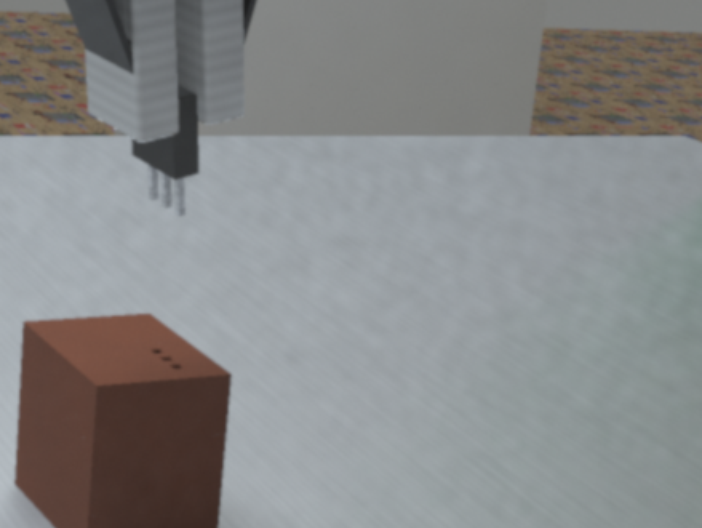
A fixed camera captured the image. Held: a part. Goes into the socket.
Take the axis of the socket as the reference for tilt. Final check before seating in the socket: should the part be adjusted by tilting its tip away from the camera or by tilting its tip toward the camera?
It should be adjusted by tilting its tip 10° toward the camera.
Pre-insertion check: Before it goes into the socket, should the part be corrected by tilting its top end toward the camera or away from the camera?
Its top end should be tilted 10° away from the camera.
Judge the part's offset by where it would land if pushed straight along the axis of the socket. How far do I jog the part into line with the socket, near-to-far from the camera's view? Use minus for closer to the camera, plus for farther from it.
-3.4 mm
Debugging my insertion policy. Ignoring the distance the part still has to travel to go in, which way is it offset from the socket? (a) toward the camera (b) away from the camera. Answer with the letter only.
b
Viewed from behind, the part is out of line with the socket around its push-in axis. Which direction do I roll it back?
Clockwise
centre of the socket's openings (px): (167, 358)
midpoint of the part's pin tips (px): (166, 206)
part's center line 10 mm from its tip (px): (165, 162)
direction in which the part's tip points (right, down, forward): [-0.01, 0.89, 0.45]
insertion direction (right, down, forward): [-0.10, 0.95, 0.29]
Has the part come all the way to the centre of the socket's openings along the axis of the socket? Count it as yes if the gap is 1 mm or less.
no
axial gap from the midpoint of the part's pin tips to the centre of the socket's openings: 32.4 mm
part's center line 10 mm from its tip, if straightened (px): (170, 159)
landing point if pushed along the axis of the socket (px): (156, 352)
